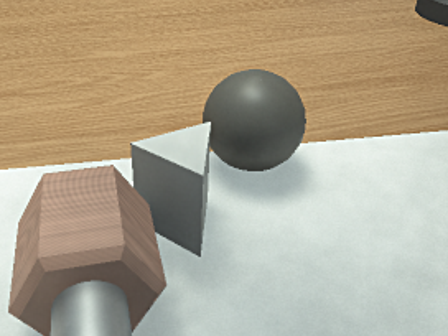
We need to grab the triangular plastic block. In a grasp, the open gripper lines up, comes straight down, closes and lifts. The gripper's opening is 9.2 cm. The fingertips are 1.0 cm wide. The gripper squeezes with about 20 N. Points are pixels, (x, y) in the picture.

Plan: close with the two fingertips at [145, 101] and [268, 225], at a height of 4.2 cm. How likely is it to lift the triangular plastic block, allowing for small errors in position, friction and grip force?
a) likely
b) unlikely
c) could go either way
c
